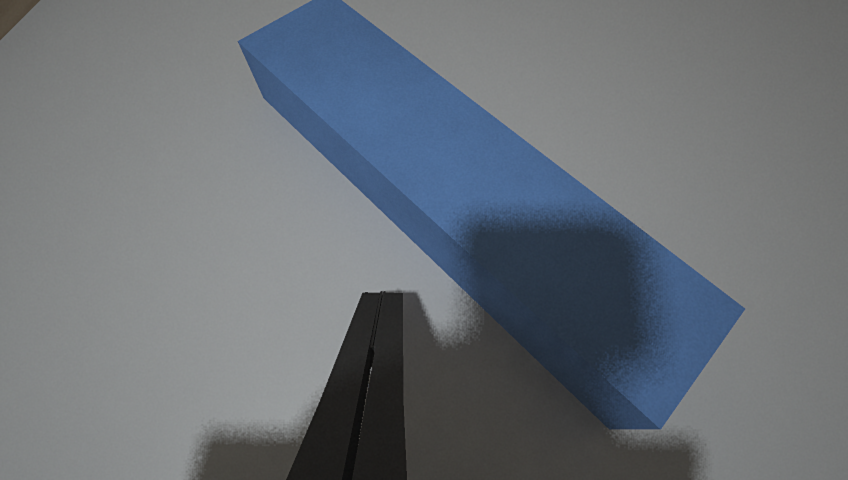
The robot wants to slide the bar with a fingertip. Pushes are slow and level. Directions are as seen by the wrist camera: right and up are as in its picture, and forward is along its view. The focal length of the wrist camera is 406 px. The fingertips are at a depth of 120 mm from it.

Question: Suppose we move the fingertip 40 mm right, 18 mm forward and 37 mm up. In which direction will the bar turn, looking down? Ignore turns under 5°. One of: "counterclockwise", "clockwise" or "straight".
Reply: counterclockwise

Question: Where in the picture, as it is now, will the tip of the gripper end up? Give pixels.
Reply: [507, 182]
